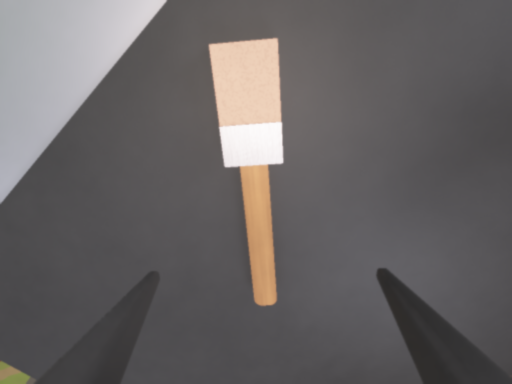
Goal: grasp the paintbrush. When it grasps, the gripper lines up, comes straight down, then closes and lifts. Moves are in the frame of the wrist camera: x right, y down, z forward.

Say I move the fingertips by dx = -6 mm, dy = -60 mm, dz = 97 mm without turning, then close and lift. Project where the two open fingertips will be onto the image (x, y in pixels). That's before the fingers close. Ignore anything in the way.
(200, 140) and (305, 137)

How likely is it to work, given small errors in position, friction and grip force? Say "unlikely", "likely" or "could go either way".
likely

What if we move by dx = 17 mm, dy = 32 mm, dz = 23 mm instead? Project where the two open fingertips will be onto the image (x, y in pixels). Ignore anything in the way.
(221, 340) and (395, 338)
